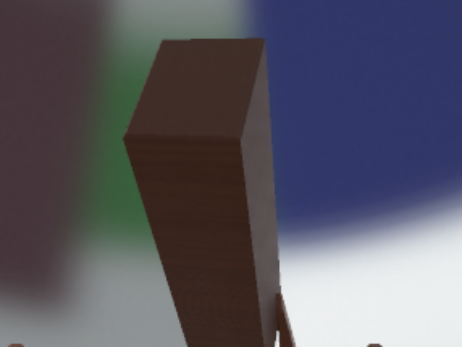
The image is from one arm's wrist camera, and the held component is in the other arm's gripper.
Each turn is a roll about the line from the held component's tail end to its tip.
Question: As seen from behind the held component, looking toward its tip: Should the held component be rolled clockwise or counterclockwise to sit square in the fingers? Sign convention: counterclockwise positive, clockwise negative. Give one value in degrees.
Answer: -12

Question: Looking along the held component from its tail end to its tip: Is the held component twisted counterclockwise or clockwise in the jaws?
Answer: counterclockwise
